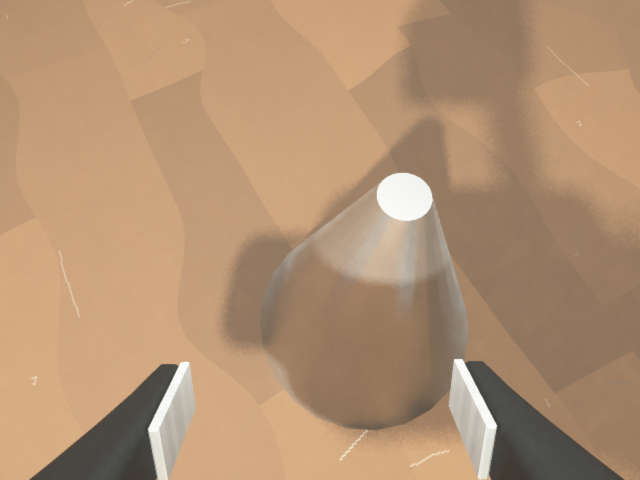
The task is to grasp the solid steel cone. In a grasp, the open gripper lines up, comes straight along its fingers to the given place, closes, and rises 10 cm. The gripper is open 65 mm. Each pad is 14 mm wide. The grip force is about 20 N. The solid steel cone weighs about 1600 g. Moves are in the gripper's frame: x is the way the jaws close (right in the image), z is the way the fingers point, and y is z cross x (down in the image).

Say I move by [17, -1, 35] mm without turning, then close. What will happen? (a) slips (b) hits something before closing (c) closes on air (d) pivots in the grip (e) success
a

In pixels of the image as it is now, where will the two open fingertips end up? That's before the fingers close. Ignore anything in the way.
[274, 311] and [472, 309]

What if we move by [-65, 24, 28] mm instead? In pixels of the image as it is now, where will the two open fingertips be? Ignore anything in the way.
[29, 389] and [224, 387]
